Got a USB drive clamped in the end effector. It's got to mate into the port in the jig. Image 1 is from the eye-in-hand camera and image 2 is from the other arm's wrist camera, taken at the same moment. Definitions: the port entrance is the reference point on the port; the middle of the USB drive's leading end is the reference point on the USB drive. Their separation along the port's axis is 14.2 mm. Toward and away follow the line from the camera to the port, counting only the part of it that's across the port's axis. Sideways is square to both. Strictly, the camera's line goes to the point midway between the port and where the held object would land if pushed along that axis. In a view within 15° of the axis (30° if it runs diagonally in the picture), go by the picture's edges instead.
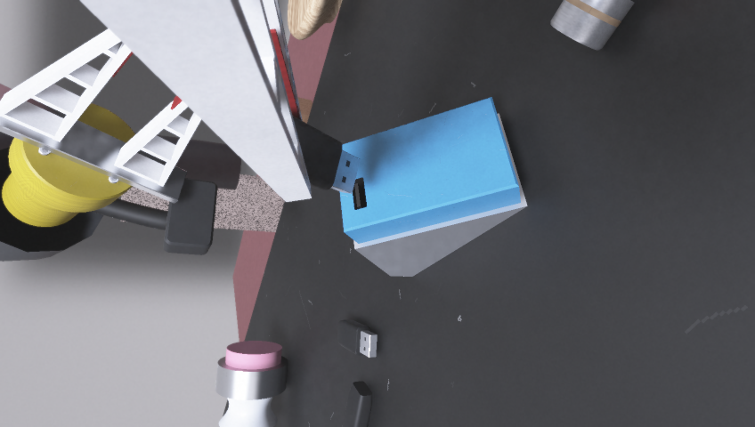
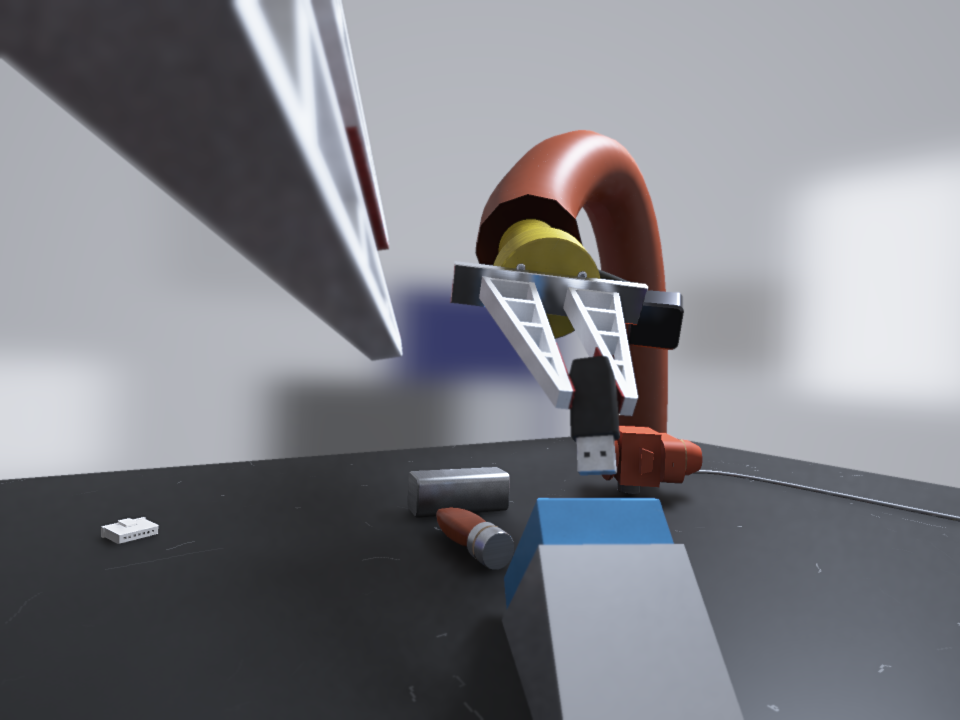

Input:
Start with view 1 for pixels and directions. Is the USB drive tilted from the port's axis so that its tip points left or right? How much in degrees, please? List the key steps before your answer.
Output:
Tip at [351, 176]
20 mm back along its center line: [310, 157]
If it were straight, that would be at [325, 146]
The difference has a component of 18.5 px left
At about 3.39 px/mm, that's 18.5 / 3.39 = 5.5 mm
Its rear end leans asin(5.5 / 20) = 16° that way, so its tip points right
Answer: Right, 16°
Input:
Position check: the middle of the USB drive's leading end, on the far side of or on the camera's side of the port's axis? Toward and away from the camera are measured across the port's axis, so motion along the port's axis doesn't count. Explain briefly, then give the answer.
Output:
View 1: tip at [351, 176], port at [358, 193]
View 2: tip at [597, 473], port at [607, 509]
Let g be the gap along the axis, d the offset away from view 1's camera, and s the offset to the right in view 1
s ≈ 2.2 mm
In view 1 it looks 5.9 mm out along the axis: 0.55 g + 0.84 d - 0.01 s = 5.9
In view 2 it looks 11.7 mm out along the axis: 0.91 g + 0.33 d - 0.24 s = 11.7
Solving: g = 14.3 mm, d = -2.3 mm
Answer: Camera's side
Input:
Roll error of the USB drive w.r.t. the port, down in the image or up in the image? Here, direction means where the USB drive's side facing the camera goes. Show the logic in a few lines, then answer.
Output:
Across its tip, its midline runs from [347, 193] to [355, 158]
Matched to the port, that would run from [354, 192] to [349, 160]
So it's rolled about 28° down in the image
Answer: Down
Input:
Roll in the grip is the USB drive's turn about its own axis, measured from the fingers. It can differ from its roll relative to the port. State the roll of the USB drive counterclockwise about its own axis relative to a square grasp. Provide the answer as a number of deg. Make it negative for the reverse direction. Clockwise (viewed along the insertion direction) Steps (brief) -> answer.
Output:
Across its tip, its midline runs from [347, 193] to [355, 158]
Square in the fingers, that would run from [354, 192] to [349, 160]
So it's rolled about 28° clockwise
Answer: -28
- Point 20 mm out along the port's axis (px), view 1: [336, 168]
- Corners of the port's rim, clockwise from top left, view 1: [351, 180], [363, 176], [367, 206], [354, 210]
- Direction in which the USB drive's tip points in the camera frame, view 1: [0.56, 0.20, 0.81]
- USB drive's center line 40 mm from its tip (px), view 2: [591, 364]
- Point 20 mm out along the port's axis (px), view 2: [593, 452]
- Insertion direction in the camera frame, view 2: [0.06, 0.73, -0.68]
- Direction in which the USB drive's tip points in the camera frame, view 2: [-0.06, 0.88, -0.47]
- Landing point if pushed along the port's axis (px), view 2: [607, 513]
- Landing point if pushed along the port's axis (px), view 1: [366, 193]
